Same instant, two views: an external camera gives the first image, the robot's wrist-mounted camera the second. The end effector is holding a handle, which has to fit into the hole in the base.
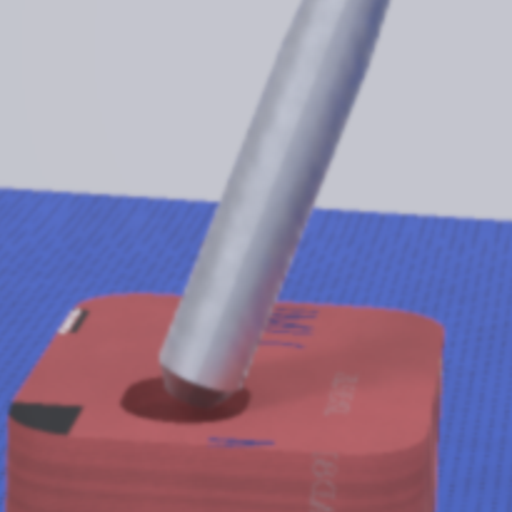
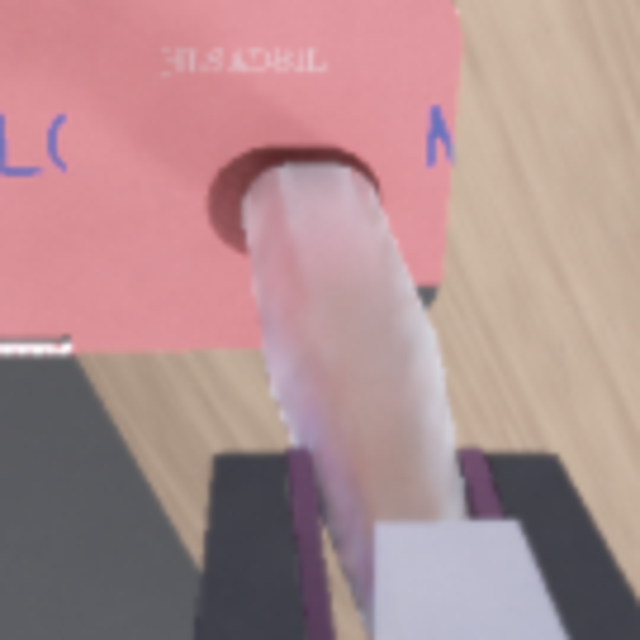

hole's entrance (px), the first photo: (186, 398)
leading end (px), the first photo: (192, 393)
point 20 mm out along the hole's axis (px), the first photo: (191, 255)
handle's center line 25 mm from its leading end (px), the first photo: (258, 224)
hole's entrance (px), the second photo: (294, 203)
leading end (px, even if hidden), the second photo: (308, 202)
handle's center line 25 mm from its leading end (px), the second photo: (327, 271)
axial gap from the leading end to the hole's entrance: 1 mm
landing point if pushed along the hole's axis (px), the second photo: (307, 196)
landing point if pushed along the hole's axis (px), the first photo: (191, 402)

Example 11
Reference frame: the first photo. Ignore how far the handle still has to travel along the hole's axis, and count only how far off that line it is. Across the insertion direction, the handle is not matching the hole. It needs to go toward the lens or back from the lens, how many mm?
Back from the lens, 2 mm.

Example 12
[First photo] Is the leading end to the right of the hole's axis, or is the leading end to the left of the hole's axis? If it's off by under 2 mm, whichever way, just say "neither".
neither

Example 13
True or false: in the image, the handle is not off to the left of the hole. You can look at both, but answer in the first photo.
True

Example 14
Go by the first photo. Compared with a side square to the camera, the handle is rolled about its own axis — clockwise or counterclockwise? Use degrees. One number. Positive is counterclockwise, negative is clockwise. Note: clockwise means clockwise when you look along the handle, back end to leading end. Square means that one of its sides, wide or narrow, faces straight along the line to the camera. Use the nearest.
-1

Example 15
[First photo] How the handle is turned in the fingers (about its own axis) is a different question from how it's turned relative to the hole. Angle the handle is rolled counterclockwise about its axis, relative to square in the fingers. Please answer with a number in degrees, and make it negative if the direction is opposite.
0

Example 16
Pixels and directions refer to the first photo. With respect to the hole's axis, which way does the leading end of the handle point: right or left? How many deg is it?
left, 19 degrees

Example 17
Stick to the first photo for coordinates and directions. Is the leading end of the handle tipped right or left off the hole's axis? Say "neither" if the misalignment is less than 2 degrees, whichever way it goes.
left
